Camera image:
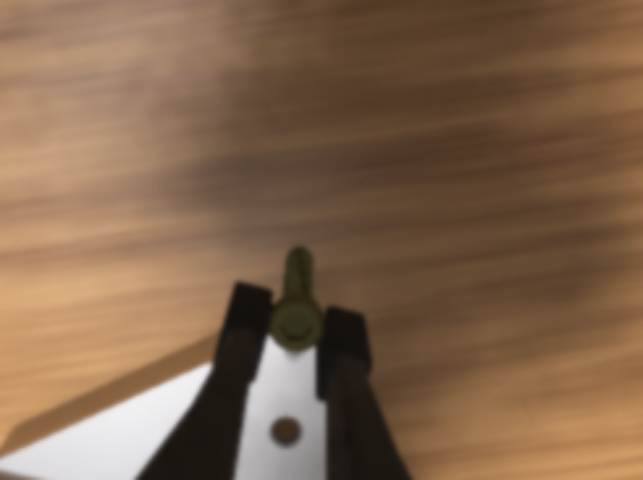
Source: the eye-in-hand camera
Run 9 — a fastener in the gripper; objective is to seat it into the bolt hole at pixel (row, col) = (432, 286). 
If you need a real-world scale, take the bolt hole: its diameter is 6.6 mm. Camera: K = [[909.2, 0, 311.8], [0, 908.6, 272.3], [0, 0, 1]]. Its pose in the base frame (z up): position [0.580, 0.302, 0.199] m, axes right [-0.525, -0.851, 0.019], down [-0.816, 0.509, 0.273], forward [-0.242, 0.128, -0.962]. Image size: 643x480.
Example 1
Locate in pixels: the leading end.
x=299, y=259
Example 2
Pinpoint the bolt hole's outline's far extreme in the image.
x=286, y=445
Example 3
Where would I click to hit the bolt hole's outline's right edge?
x=300, y=432
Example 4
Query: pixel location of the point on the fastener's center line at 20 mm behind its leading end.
x=298, y=286
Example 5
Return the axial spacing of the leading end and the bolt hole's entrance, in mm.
3.8
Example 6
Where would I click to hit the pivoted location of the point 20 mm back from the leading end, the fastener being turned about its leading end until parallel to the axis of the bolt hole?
x=300, y=286
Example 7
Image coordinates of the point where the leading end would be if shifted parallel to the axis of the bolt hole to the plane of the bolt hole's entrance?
x=299, y=254
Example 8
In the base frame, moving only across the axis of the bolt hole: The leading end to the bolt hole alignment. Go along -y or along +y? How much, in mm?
24.6 mm +y
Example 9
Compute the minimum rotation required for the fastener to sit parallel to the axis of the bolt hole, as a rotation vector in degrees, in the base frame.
[1, -1, 0]
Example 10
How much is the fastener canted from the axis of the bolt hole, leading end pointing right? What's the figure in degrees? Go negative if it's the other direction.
1
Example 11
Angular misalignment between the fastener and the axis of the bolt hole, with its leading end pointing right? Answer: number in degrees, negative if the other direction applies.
1
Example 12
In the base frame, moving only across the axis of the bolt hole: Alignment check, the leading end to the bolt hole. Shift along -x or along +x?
-x
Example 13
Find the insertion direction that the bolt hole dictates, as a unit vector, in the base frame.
[0.00, 0.00, -1.00]
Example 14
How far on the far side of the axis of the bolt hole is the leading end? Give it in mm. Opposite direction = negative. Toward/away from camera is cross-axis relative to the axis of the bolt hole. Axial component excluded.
-41.7
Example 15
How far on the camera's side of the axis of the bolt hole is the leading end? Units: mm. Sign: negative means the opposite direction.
41.7
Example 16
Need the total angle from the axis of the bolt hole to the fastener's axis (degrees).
1
